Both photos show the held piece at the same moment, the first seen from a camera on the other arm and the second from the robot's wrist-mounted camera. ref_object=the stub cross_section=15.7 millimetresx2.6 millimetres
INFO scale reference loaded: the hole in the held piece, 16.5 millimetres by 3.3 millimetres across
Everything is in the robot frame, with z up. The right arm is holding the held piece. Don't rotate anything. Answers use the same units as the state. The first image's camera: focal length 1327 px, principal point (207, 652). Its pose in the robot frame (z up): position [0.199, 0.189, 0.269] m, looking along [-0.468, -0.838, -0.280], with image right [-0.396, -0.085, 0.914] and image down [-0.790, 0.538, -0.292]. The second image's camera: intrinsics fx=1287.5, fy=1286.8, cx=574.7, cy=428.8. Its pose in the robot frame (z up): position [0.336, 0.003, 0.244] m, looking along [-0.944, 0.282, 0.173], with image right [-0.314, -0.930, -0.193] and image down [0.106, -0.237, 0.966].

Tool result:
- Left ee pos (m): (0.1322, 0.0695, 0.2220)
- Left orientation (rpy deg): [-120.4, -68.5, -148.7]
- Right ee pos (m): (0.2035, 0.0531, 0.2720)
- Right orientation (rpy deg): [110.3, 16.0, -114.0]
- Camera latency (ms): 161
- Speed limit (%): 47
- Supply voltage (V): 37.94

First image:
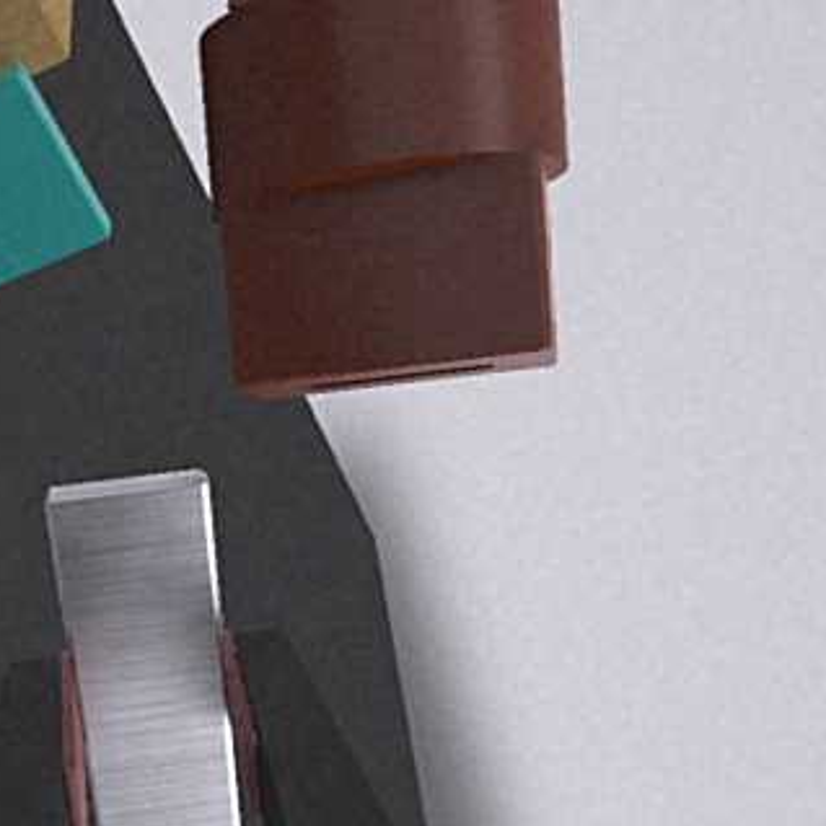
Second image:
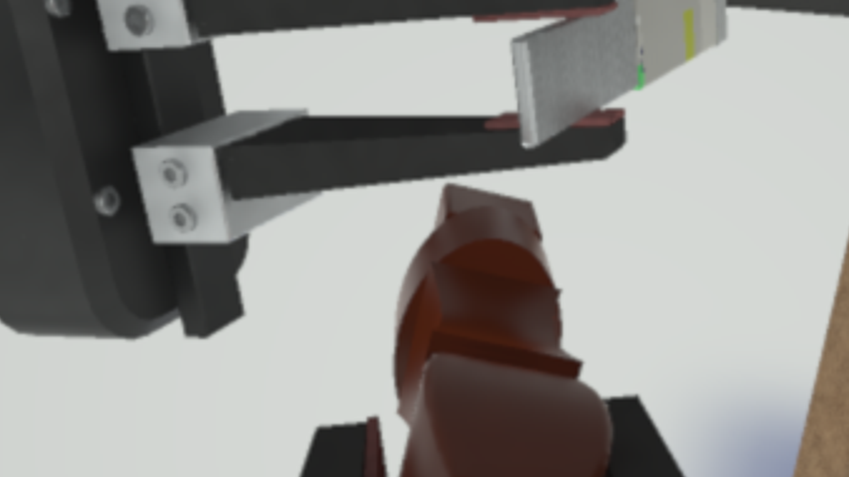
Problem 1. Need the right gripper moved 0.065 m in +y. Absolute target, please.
(0.2035, 0.1181, 0.2720)

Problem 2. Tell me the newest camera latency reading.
161 ms
